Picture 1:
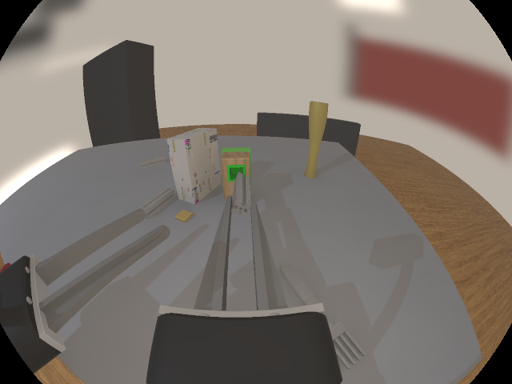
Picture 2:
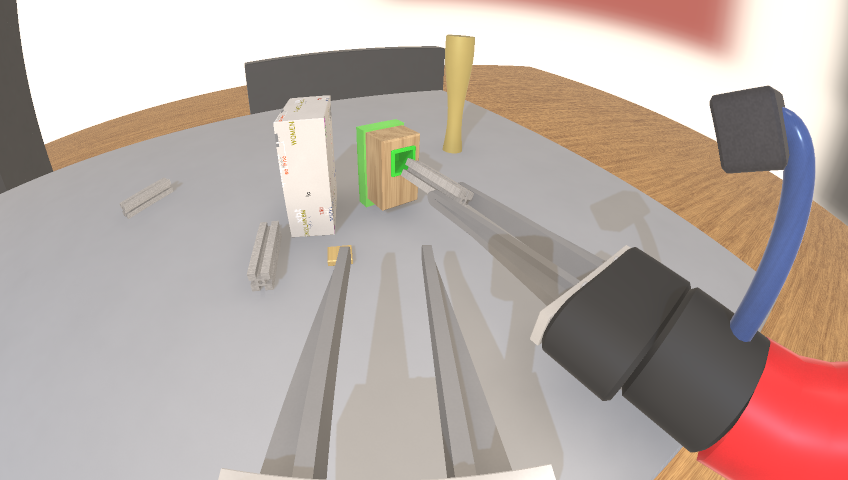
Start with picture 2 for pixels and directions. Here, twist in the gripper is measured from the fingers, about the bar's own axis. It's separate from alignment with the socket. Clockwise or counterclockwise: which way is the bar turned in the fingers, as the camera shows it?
clockwise

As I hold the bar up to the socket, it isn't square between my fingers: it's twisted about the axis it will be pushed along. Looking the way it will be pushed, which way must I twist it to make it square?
Counterclockwise

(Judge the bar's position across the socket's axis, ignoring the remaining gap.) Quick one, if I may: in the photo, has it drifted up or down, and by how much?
Down, 1.7 mm

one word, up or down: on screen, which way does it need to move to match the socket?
up

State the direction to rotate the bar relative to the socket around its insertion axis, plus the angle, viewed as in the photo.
counterclockwise, 26°

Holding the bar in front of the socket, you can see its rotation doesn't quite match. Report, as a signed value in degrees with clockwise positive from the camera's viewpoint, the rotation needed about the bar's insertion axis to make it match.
-26 degrees

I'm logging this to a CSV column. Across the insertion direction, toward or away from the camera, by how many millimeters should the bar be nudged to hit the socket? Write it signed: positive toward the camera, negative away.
9.1

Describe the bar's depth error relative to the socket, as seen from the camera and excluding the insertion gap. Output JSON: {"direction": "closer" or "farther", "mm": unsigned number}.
{"direction": "farther", "mm": 9.1}
